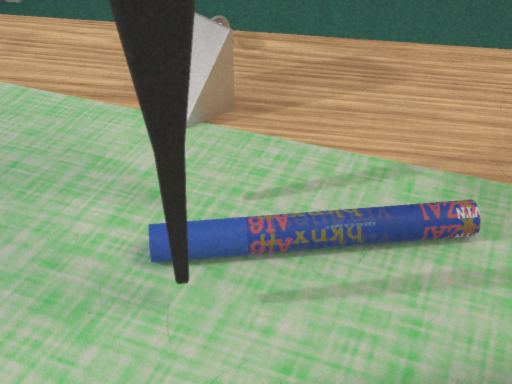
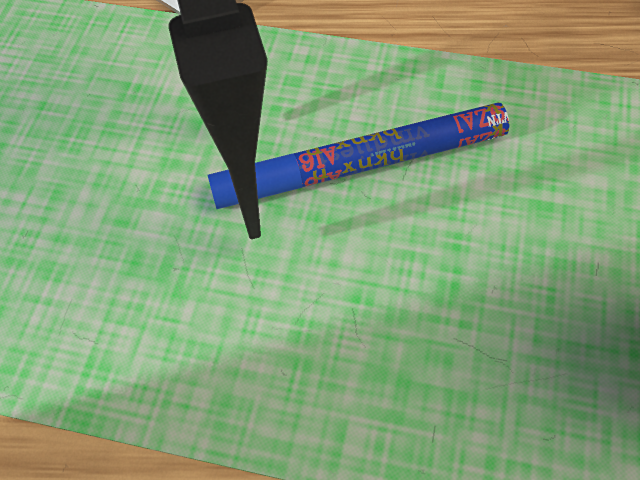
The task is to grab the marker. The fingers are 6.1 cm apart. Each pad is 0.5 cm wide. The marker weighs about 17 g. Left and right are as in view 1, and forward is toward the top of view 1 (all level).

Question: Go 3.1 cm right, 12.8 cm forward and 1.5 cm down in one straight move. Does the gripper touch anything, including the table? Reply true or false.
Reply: true
